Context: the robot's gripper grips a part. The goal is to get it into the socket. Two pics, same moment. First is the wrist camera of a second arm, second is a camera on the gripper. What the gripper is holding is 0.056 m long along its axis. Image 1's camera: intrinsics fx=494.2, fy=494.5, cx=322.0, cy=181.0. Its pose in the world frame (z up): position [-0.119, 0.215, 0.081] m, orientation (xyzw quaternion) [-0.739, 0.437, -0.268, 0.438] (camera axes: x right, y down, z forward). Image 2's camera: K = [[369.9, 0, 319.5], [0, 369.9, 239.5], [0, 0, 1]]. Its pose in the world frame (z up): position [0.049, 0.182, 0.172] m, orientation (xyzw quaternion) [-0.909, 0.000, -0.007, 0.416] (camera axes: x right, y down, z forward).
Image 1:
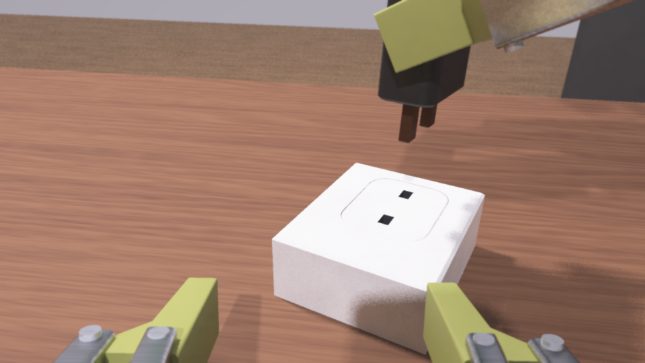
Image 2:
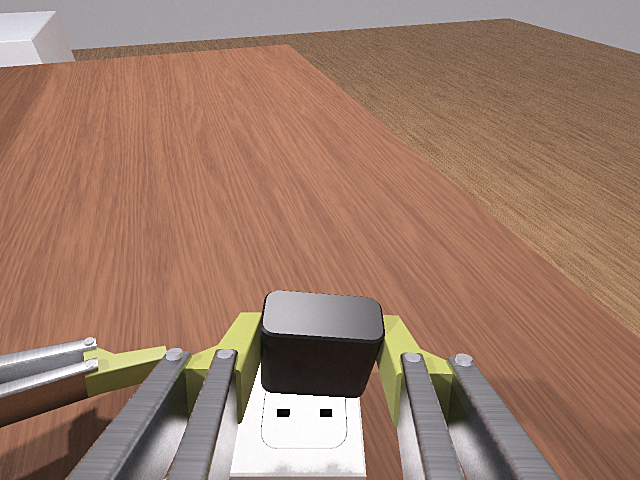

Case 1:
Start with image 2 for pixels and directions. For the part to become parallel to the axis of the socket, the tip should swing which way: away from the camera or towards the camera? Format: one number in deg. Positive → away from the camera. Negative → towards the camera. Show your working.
If it were straight, the part would be seen about 27° from end-on
It's seen about 27° from end-on
Its rear end leans 27 - 27 = 0°
Answer: 0
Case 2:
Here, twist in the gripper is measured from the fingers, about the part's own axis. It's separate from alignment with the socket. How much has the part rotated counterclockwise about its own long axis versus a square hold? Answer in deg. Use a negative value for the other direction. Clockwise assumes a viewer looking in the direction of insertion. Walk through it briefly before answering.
Across its tip, its midline runs from (279, 388) to (341, 392)
Square in the fingers, that would run from (279, 388) to (341, 392)
So it's rolled about 0°
Answer: 0
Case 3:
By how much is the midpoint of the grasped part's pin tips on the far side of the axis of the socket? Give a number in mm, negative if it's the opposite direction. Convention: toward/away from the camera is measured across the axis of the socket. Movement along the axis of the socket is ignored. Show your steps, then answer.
Image 2: tip at (310, 390), socket at (304, 412)
Image 1: tip at (417, 132), socket at (396, 206)
Let g be the gap along the axis, d the offset away from image 2's camera, and s the offset to the right in image 2
s ≈ 3.1 mm
In image 2 it looks 8.8 mm out along the axis: 0.41 g + 0.91 d - 0.02 s = 8.8
In image 1 it looks 27.8 mm out along the axis: 0.86 g + 0.14 d + 0.49 s = 27.8
Solving: g = 31.3 mm, d = -4.3 mm
Answer: -4.3
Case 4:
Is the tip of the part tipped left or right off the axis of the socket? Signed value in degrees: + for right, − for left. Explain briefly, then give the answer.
Tip at (310, 390)
50 mm back along its center line: (321, 324)
If it were straight, that would be at (309, 323)
The difference has a component of 12.0 px right
At about 2.76 px/mm, that's 12.0 / 2.76 = 4.3 mm
Its rear end leans asin(4.3 / 50) = 5° that way, so its tip points left
Answer: -5
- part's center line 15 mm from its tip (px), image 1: (422, 92)
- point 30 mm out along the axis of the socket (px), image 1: (403, 136)
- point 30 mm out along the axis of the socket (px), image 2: (303, 383)
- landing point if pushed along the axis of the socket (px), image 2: (310, 420)
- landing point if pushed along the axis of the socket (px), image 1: (409, 205)
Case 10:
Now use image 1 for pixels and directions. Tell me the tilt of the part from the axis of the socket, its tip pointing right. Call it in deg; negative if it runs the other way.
-2
